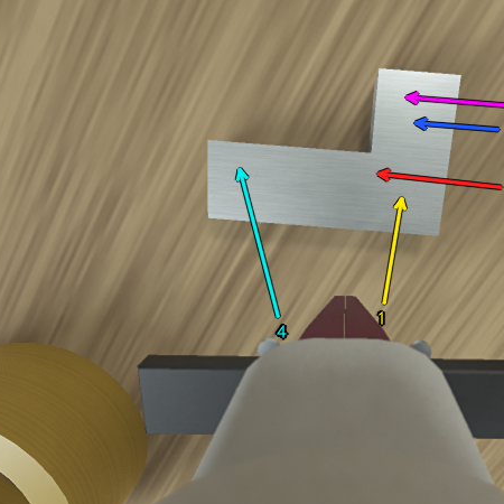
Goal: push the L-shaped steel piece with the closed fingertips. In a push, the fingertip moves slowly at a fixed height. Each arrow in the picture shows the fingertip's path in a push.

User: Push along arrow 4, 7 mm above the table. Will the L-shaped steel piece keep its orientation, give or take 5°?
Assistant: No.
